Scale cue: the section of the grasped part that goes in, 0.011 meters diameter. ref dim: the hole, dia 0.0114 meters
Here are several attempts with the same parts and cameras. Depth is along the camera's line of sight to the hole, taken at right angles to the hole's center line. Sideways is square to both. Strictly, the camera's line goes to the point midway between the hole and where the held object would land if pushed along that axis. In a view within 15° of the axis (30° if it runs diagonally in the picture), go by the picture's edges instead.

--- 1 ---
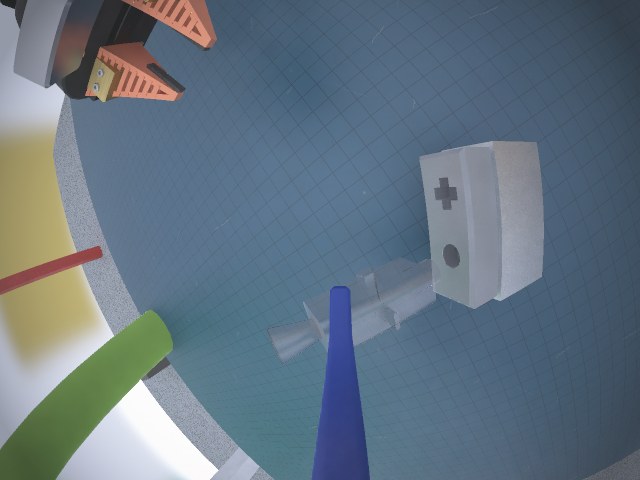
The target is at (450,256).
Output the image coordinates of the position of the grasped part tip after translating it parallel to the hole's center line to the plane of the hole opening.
(455,261)

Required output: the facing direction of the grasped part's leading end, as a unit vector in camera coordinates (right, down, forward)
[0.90, -0.35, 0.26]

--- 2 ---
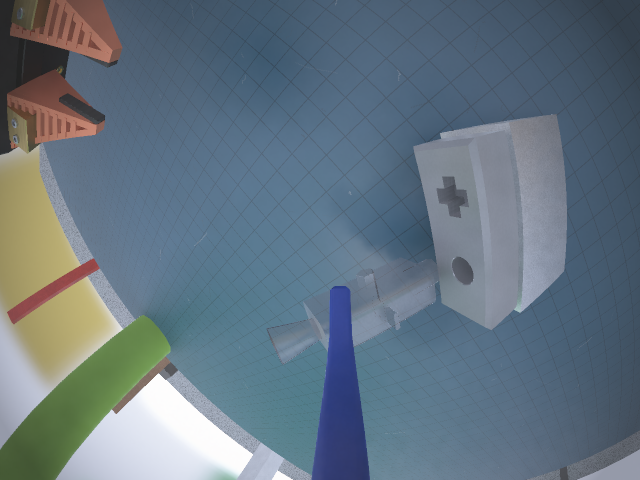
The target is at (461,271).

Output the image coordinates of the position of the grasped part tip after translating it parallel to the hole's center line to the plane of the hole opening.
(434,268)

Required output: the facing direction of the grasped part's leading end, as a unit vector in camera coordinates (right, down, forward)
[0.90, -0.35, 0.26]

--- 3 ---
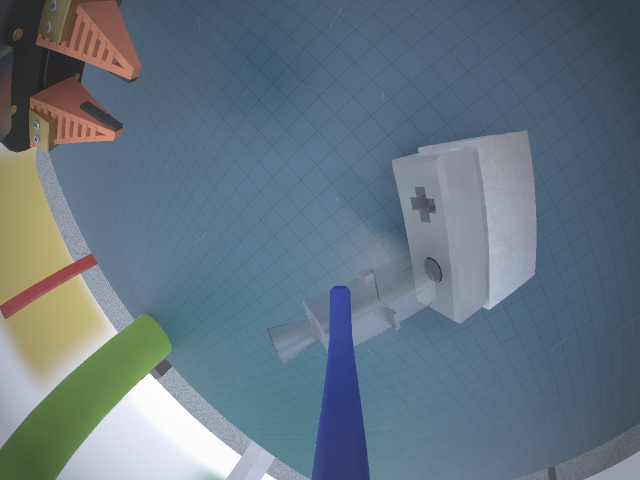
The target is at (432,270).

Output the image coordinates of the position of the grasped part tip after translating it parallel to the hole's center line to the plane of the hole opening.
(432,270)

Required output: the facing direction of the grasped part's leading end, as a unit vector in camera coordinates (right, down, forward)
[0.90, -0.35, 0.26]

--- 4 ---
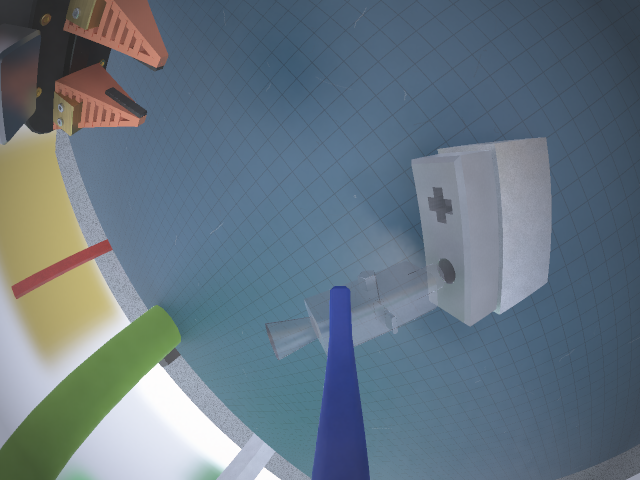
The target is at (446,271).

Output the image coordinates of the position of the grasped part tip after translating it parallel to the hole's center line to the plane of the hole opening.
(446,271)

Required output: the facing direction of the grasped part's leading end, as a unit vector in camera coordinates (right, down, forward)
[0.93, -0.30, 0.20]

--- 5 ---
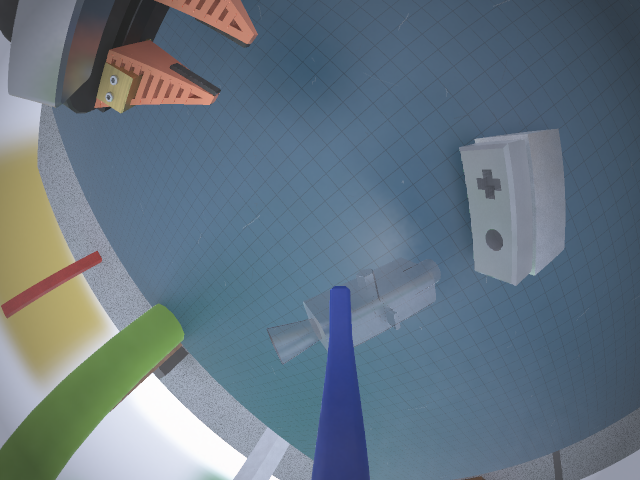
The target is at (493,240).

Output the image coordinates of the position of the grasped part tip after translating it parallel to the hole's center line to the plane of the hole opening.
(489,235)

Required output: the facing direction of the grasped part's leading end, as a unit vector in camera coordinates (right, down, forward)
[0.90, -0.35, 0.26]
